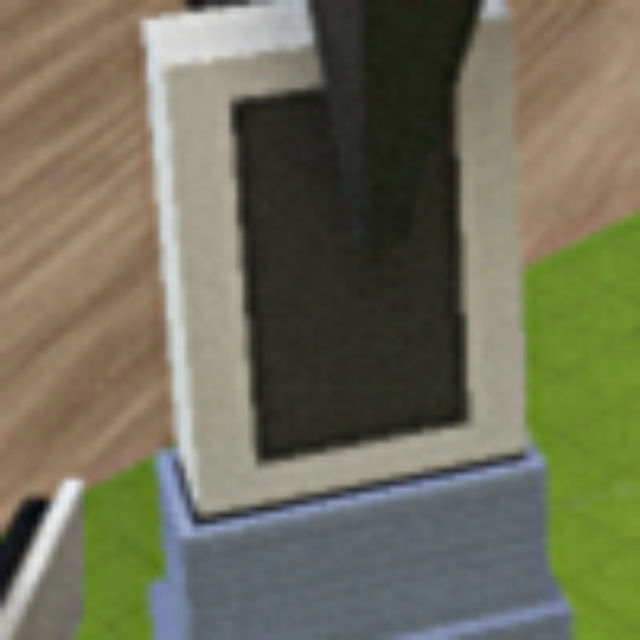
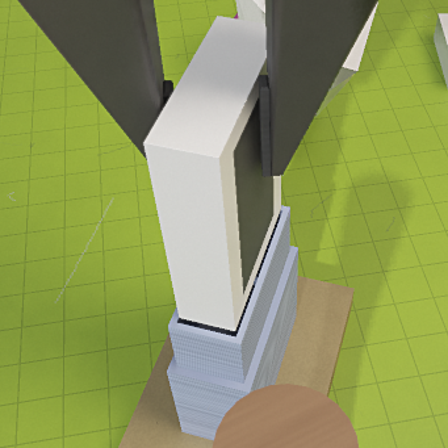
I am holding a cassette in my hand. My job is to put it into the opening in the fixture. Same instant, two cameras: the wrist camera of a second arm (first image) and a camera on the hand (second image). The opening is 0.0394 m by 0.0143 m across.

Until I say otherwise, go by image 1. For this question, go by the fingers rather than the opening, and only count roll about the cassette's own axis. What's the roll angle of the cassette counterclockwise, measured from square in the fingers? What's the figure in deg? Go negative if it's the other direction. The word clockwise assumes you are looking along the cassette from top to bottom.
-21
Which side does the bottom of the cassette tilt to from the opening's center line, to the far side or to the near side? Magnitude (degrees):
0 degrees
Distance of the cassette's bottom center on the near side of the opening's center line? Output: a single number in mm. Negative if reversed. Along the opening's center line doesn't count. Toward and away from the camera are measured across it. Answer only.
0
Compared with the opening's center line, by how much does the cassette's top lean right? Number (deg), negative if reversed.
0
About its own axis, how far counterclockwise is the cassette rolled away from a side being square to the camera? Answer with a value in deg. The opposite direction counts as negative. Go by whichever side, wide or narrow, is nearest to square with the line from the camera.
12
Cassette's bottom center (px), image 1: (351, 451)
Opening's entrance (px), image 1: (348, 458)
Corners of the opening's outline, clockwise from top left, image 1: (171, 457), (491, 395), (529, 460), (192, 527)
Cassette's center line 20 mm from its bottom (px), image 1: (342, 297)
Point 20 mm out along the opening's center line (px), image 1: (339, 304)
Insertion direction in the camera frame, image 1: [0.05, 0.96, 0.26]
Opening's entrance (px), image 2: (233, 262)
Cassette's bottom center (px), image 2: (233, 259)
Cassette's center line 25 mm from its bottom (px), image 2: (227, 189)
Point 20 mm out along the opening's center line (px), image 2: (228, 208)
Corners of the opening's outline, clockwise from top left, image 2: (230, 199), (283, 210), (236, 337), (176, 322)
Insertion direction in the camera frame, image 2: [0.00, 0.63, 0.77]
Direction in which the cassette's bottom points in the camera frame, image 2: [0.00, 0.63, 0.77]
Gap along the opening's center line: 1 mm
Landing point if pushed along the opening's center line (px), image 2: (233, 261)
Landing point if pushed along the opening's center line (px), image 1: (352, 458)
